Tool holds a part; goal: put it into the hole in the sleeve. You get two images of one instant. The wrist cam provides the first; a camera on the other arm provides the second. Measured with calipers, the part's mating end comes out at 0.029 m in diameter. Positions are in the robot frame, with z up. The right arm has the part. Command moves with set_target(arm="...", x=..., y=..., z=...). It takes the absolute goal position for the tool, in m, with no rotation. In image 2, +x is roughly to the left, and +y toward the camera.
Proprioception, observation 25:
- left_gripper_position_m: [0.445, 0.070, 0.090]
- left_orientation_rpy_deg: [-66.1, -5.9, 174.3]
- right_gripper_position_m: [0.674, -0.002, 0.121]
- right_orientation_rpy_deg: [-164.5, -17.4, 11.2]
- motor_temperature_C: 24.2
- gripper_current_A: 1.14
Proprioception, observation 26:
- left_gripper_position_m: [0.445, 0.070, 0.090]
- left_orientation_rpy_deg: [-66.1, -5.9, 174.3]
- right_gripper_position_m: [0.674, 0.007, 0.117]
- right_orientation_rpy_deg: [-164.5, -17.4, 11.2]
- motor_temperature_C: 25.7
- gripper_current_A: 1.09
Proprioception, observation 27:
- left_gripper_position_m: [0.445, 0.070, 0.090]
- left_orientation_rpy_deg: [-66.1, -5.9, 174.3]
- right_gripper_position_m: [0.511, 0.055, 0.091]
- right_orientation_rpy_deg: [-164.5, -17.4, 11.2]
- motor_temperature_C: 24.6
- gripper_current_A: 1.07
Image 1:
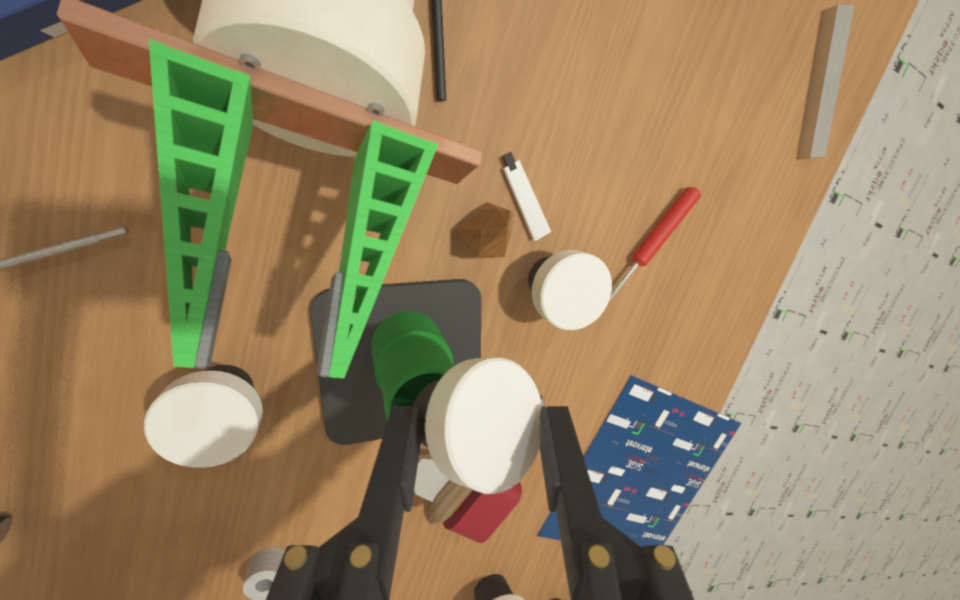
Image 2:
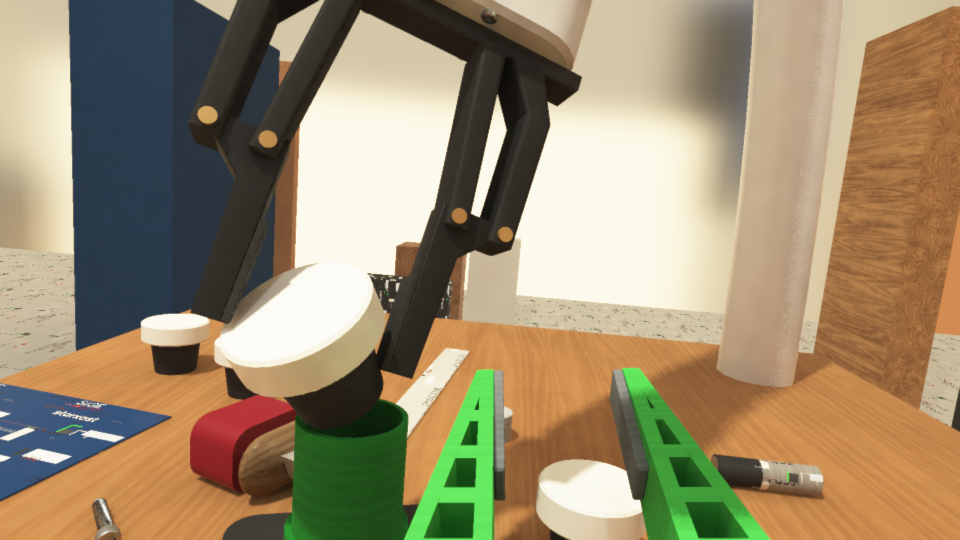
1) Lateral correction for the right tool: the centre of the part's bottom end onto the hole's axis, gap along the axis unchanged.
set_target(arm="right", x=0.508, y=0.054, z=0.091)
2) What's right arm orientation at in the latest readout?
[-164.5, -17.4, 11.2]
